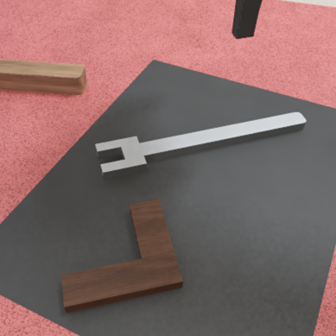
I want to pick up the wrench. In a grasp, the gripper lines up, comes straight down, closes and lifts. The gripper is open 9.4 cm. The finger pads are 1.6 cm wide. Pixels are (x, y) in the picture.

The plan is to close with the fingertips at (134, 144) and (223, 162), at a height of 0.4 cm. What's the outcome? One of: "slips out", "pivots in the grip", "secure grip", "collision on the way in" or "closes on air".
collision on the way in
